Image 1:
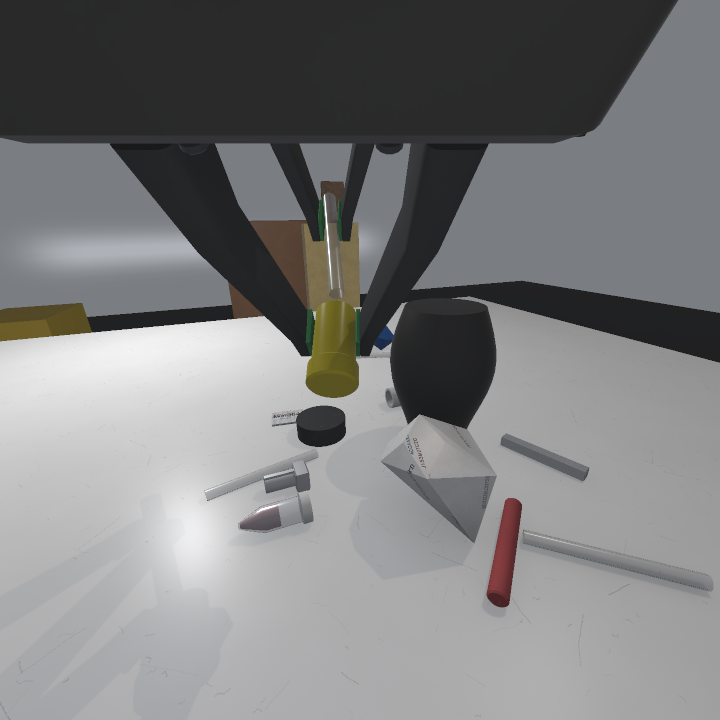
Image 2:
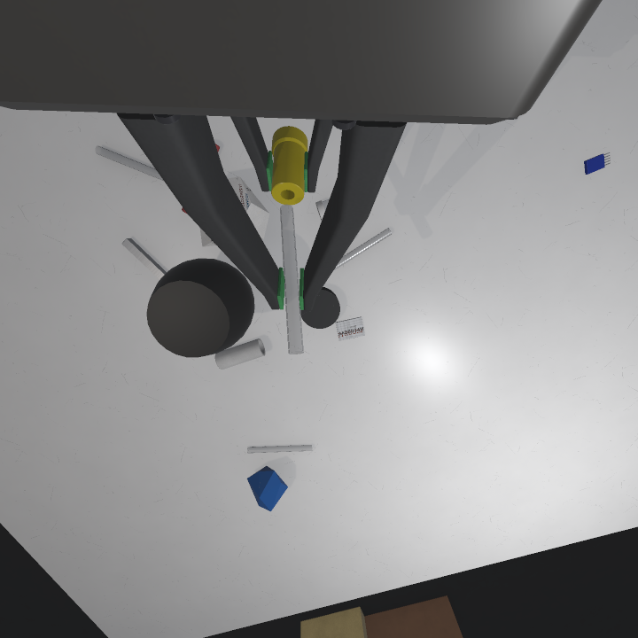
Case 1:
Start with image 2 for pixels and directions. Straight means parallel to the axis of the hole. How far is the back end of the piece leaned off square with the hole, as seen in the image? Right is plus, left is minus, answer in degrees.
6°
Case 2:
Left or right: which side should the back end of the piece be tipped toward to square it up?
Left
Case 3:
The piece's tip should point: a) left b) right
b
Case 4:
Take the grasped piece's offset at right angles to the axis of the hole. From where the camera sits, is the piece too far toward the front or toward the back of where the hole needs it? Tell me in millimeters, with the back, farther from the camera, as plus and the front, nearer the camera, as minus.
-2.4 mm
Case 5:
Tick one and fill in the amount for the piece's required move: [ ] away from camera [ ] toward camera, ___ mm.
Away from camera, 2.4 mm
